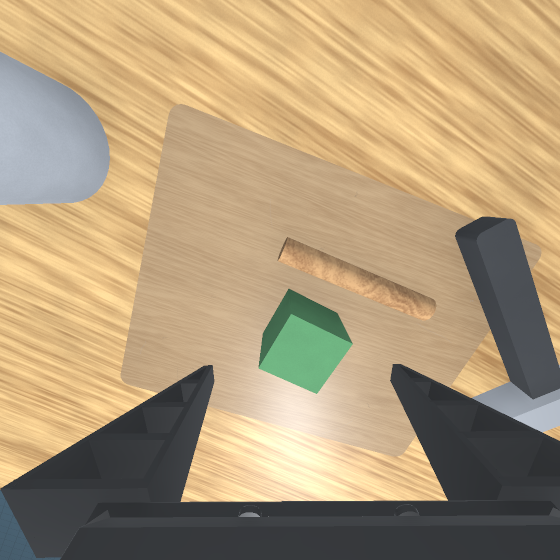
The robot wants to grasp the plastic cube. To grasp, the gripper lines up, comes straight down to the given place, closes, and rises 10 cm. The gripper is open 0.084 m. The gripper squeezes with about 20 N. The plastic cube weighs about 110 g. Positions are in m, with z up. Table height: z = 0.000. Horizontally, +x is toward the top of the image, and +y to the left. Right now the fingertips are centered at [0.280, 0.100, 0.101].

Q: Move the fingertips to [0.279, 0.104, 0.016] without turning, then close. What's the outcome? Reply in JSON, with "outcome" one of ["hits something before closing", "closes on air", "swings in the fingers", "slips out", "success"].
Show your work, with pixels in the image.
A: Open fingertips: [234, 303] and [340, 302]
Their height above the table: 0.016 m
Way in: clear.
The fingers overlap it by 0.032 m from their tips.
They meet a corner or a slope.
That's too steep for friction to hold.
Answer: {"outcome": "slips out"}
